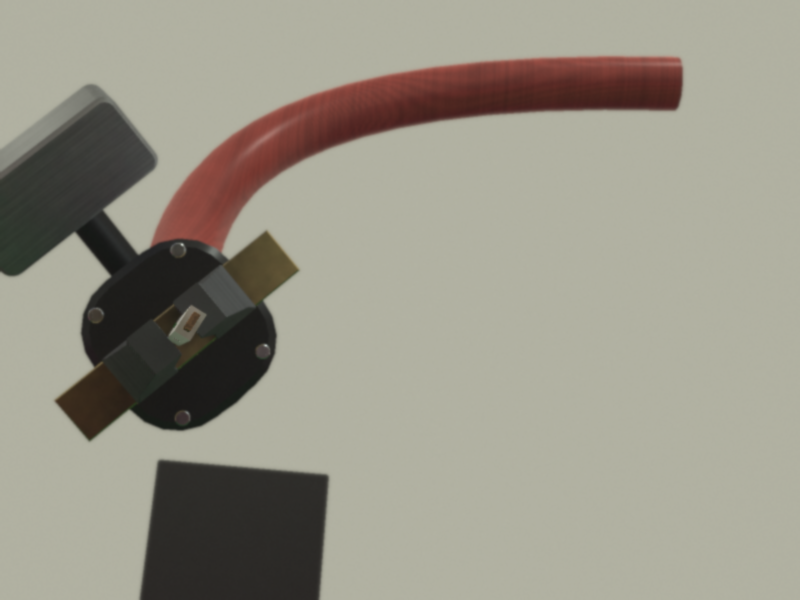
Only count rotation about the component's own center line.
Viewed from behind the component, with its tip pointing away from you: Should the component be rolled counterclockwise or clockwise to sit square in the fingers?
Counterclockwise
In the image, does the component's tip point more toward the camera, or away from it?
Toward
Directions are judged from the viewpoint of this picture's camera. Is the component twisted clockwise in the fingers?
No
